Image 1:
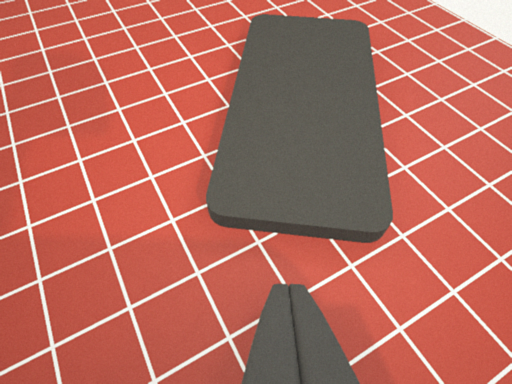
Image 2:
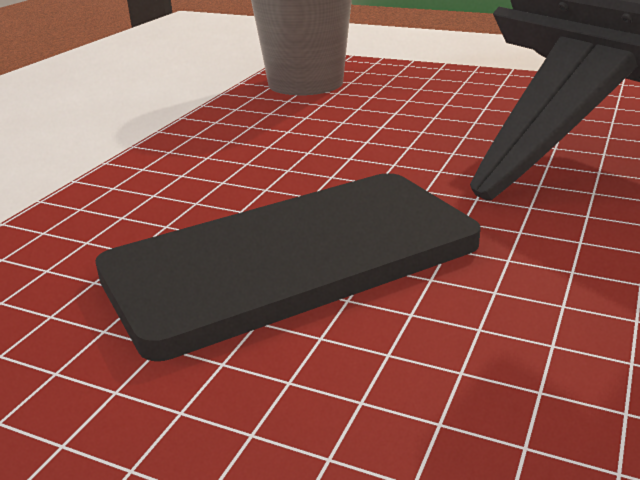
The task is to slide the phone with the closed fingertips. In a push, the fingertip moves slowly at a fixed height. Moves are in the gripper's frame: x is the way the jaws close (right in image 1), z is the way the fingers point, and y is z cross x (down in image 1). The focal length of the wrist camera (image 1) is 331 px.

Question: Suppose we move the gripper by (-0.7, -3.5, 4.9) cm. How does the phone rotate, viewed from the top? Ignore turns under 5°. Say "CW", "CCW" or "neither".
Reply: CW
